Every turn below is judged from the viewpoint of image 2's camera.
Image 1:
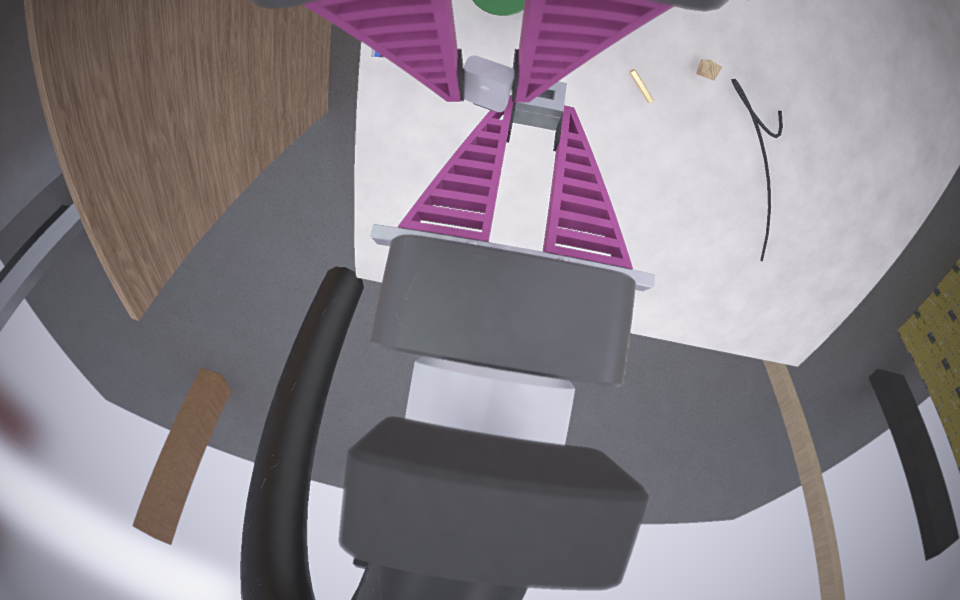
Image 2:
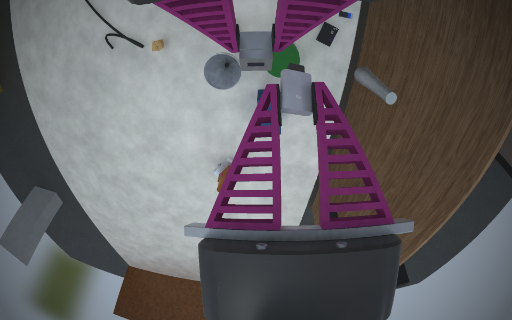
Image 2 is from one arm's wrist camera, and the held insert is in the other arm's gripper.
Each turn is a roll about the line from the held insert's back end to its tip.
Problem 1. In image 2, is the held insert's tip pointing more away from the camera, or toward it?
away
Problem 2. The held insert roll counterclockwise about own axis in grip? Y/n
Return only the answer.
no
